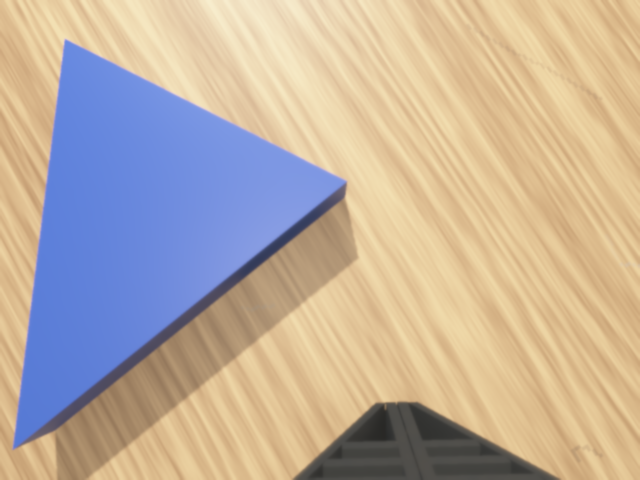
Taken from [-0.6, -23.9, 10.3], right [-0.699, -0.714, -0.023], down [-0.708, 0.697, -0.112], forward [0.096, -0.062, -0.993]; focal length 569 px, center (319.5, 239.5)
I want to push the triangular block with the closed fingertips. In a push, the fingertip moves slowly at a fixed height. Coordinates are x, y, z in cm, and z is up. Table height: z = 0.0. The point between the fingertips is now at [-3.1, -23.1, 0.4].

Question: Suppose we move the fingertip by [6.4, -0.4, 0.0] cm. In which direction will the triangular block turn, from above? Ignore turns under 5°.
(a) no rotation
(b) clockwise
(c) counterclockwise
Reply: c

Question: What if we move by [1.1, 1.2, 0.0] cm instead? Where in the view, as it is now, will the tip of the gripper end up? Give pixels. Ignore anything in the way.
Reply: [300, 446]

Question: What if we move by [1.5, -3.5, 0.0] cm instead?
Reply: [476, 233]
